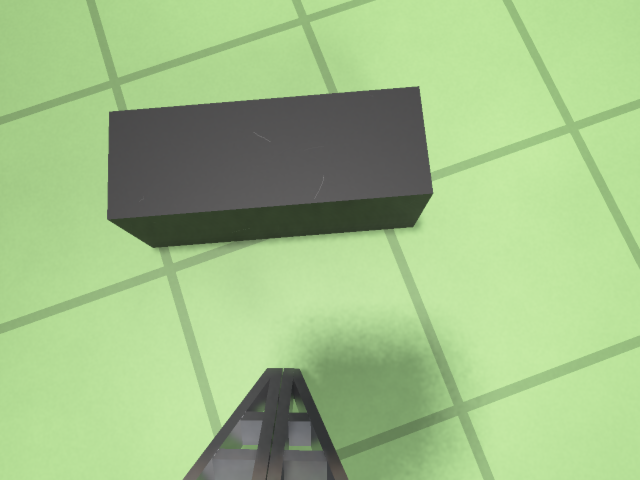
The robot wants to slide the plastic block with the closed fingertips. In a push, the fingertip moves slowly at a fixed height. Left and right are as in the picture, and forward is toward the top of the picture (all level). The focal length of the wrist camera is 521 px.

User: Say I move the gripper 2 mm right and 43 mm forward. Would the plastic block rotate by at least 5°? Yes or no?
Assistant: Yes

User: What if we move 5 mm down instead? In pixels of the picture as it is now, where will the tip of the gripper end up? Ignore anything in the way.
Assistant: [286, 376]
